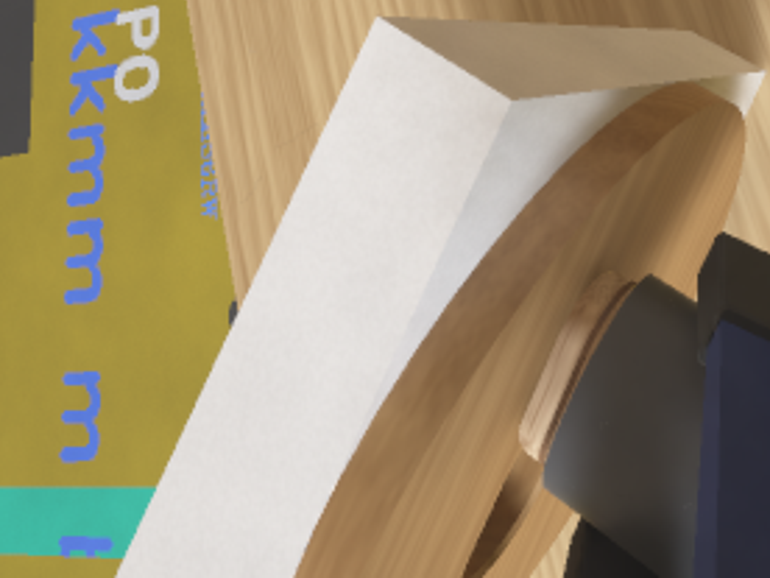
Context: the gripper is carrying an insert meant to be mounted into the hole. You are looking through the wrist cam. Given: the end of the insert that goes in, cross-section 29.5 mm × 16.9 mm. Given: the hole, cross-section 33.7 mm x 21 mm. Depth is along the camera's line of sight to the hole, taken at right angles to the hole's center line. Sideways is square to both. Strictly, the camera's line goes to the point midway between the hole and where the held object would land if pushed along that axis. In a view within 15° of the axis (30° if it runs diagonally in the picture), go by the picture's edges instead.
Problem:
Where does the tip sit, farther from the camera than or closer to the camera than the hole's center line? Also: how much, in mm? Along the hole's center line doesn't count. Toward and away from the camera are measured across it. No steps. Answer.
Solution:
27.3 mm closer

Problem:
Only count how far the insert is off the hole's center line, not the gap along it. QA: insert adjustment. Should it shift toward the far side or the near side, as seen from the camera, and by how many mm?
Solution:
Far side, 27.3 mm

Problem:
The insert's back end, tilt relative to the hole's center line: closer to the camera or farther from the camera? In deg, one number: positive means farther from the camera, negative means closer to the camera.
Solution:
1

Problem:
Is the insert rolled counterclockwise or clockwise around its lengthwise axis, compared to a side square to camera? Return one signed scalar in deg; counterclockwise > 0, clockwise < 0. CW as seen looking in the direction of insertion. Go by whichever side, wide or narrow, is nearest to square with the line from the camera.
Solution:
30

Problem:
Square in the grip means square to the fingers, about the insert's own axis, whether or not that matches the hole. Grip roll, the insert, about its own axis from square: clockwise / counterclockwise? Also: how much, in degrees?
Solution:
0°

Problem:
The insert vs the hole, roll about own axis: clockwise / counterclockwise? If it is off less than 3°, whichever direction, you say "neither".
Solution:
neither

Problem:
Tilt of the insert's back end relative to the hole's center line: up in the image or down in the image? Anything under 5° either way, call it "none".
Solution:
none

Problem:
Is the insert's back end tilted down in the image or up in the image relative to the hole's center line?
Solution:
Up

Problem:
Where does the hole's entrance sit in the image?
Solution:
(524, 484)

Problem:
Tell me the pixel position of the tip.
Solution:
(567, 354)

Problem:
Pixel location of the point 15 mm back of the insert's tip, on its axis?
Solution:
(645, 408)

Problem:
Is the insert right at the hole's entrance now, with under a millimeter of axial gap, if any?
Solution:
Yes

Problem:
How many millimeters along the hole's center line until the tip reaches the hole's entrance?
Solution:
0.8 mm

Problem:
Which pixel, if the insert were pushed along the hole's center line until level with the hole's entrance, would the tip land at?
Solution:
(563, 351)

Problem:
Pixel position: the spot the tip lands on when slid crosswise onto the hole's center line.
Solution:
(528, 487)
